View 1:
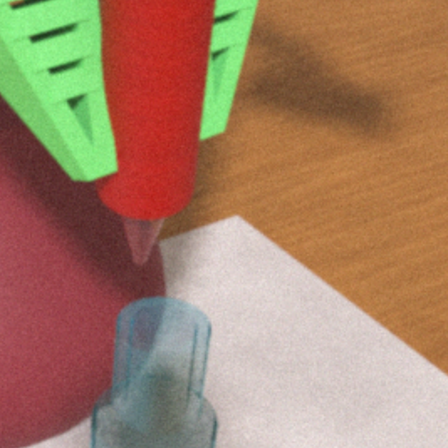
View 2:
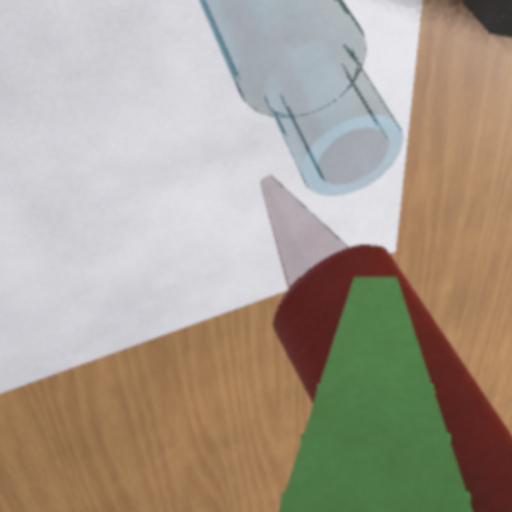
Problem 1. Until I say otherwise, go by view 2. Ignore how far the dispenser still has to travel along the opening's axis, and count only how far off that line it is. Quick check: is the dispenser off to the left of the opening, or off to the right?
It's off to the left.
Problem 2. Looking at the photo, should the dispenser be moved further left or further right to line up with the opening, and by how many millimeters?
Further right, 11 mm
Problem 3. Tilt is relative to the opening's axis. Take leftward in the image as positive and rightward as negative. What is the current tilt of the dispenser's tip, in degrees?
6°
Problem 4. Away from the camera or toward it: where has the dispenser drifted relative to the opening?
Toward it
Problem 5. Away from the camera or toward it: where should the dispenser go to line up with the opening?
Away from it
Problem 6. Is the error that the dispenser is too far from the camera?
No
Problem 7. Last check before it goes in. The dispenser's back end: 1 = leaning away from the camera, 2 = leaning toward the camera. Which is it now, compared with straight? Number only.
1
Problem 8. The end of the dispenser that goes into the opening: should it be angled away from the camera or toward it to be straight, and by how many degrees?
Away from the camera, 9°
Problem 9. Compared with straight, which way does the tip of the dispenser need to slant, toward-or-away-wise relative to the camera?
Away from the camera
